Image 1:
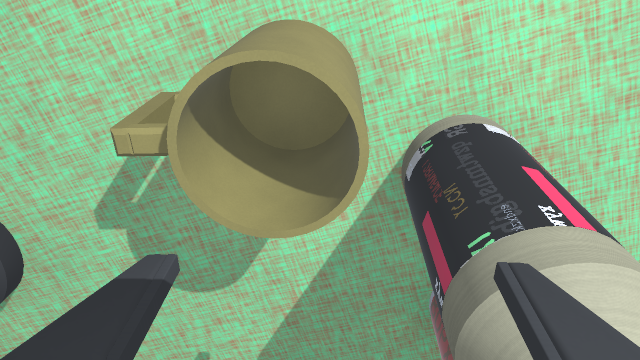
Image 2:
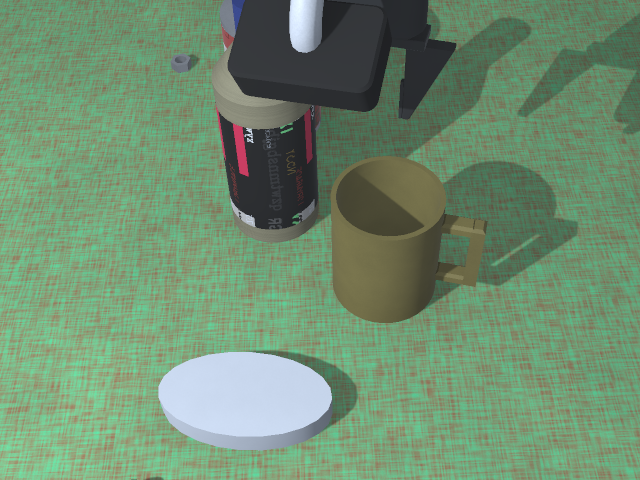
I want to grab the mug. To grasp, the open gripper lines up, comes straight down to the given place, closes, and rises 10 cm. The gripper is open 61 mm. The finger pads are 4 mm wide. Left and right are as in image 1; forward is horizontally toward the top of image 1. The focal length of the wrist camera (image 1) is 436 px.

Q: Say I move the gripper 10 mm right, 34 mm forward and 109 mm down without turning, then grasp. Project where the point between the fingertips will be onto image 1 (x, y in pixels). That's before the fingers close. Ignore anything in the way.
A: [365, 16]

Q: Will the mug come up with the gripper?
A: No.

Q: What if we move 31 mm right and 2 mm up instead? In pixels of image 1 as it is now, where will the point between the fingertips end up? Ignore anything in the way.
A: [500, 275]

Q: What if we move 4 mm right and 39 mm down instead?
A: [352, 177]

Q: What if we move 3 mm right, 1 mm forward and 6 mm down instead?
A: [347, 242]

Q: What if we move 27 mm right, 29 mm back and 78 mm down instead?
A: [406, 203]

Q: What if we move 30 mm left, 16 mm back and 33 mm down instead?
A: [229, 236]

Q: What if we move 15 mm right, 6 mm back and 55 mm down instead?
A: [383, 173]

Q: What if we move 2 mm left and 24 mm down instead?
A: [327, 203]
